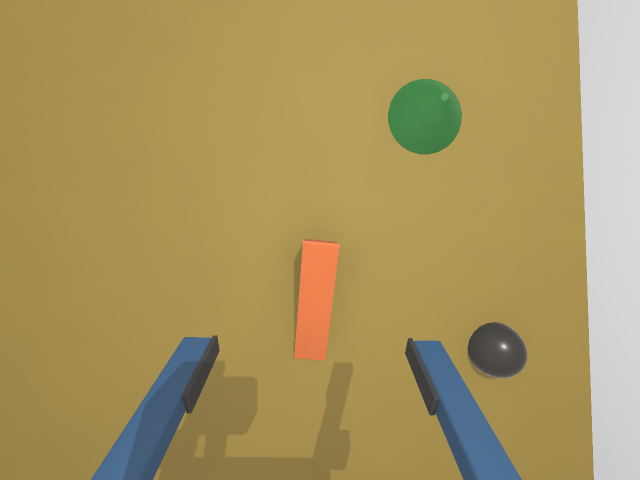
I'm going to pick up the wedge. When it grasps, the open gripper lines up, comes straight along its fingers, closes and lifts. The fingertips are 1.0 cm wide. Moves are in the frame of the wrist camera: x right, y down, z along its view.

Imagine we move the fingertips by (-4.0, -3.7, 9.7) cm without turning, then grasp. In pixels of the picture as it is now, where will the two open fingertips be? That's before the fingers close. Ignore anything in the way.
(216, 252) and (320, 254)

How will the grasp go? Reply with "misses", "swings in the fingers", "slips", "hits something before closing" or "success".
hits something before closing

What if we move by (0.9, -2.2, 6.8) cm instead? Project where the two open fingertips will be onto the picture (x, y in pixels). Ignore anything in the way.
(267, 275) and (387, 277)

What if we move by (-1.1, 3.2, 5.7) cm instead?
(236, 356) and (363, 357)

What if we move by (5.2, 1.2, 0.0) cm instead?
(329, 367) and (515, 369)

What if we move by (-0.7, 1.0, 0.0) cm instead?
(202, 363) and (390, 365)

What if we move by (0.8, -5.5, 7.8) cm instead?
(268, 230) and (382, 232)

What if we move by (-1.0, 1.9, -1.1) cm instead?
(185, 398) and (392, 400)

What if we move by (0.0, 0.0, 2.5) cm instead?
(236, 325) and (391, 327)
